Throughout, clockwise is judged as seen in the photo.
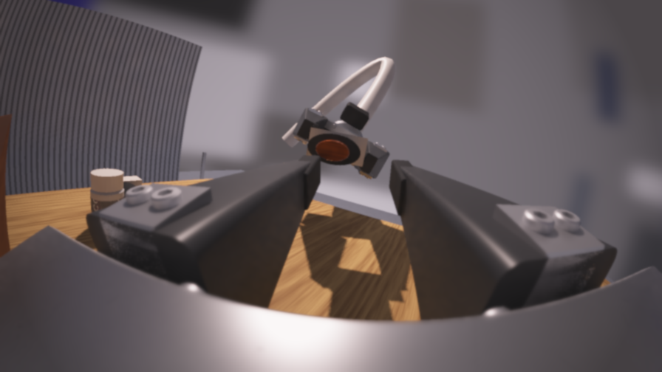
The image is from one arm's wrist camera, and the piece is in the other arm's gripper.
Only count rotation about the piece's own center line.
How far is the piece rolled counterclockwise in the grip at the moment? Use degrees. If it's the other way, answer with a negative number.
+18
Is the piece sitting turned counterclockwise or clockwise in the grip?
Counterclockwise
